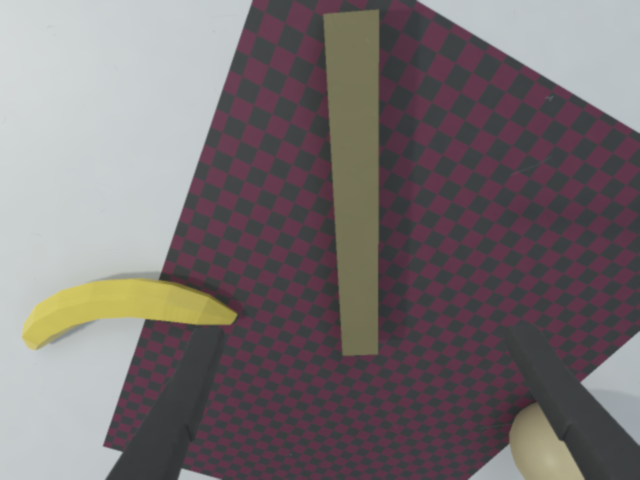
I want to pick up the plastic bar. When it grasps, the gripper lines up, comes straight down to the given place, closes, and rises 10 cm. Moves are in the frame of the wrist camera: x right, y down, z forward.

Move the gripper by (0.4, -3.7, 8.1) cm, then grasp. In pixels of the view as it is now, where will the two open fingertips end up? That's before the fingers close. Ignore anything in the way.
(272, 225) and (436, 223)

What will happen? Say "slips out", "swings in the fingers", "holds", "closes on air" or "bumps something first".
closes on air

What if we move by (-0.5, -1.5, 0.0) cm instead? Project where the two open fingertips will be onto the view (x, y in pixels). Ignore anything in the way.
(208, 285) and (487, 282)

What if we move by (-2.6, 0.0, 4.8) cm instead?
(191, 307) and (388, 306)

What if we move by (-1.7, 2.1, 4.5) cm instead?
(209, 359) and (410, 357)

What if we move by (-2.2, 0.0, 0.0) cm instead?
(151, 335) and (429, 333)
